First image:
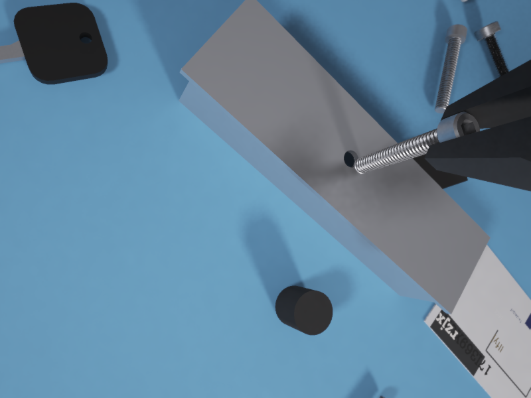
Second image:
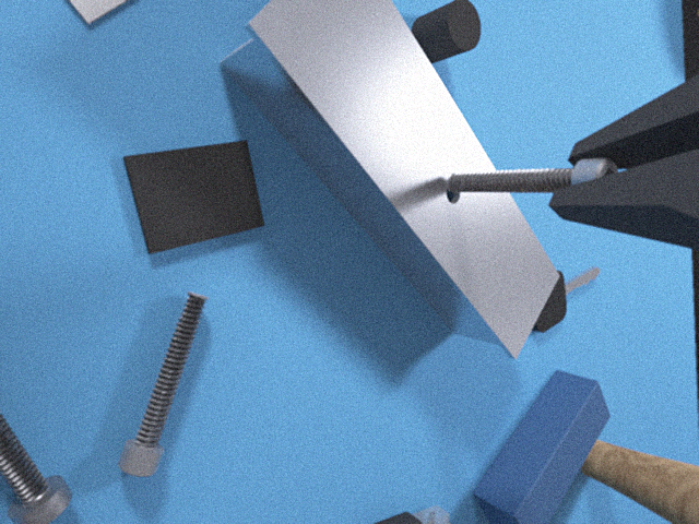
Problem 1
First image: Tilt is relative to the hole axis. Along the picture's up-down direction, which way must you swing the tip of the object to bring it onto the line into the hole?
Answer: Upward
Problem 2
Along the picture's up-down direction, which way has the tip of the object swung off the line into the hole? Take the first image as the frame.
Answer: Downward
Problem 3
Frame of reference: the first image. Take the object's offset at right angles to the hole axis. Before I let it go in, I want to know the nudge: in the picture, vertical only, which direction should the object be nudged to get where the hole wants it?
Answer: Up
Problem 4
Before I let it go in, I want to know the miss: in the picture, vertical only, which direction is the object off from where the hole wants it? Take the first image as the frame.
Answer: Down
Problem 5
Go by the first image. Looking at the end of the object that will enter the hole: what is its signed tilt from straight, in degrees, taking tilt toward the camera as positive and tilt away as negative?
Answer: 2°
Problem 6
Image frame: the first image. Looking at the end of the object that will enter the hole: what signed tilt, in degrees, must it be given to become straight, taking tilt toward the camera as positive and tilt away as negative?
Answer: -2°
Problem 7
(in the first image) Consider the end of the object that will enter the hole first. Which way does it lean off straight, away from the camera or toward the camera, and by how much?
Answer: Toward the camera, 2°
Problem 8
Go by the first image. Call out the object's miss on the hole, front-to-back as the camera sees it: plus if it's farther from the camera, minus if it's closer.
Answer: +2 mm
